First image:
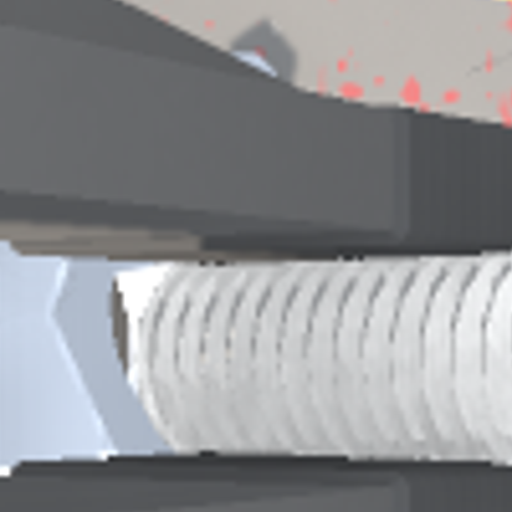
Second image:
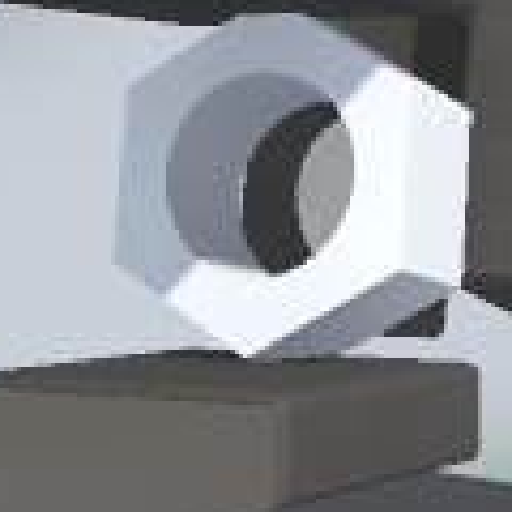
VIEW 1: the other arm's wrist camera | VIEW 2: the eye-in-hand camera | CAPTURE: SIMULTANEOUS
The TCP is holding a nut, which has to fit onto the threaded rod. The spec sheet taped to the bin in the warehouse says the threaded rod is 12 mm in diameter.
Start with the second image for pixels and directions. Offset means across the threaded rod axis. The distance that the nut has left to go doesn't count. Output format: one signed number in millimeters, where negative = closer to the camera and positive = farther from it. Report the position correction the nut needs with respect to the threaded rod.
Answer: -2.2
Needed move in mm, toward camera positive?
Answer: 2.2 mm
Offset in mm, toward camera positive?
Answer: -2.2 mm
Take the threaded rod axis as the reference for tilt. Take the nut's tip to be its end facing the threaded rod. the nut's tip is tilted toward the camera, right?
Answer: no
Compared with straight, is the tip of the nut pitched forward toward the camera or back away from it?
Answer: The tip is pitched back away from the camera.
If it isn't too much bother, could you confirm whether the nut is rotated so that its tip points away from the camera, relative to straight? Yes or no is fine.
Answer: Yes
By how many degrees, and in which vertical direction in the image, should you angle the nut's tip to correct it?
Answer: 8° up
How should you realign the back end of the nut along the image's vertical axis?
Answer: Tilt it down
